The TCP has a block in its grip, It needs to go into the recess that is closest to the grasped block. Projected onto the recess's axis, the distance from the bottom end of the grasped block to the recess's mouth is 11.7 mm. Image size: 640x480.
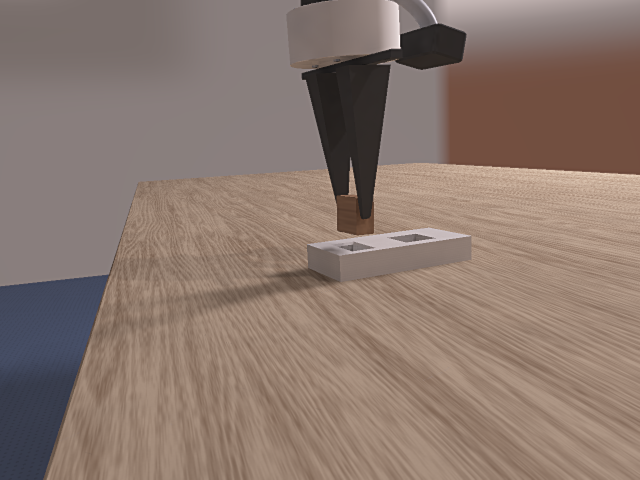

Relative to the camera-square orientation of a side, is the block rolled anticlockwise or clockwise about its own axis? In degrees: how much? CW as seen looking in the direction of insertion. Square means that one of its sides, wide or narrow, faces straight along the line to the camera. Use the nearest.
31° anticlockwise
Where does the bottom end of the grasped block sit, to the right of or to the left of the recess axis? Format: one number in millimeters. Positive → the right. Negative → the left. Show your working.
Lower end at (355, 232), recess at (353, 246)
Gap along the axis ≈ 11.7 mm
Pushed straight in, it lands at (355, 247)
Its miss has a component of 2.8 px to the right
Scale that way ≈ 1.25 px/mm
Offset = 2.8 / 1.25 = 2.2 mm
Final answer: +2.2
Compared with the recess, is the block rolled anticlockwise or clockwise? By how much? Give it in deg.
2° anticlockwise
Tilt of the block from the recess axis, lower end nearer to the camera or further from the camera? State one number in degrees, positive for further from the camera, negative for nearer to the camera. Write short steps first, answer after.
If it were straight, the block would be seen about 81° from end-on
It's seen about 82° from end-on
Its back end leans 82 - 81 = 1° further from the camera, so its lower end points nearer to the camera
Final answer: -1
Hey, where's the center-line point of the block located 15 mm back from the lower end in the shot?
(354, 213)
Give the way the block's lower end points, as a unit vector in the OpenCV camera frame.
[0.02, 0.99, 0.15]
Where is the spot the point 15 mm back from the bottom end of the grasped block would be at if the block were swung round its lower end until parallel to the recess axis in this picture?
(354, 213)
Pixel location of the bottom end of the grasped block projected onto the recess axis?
(352, 232)
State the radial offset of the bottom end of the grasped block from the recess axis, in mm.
4.3
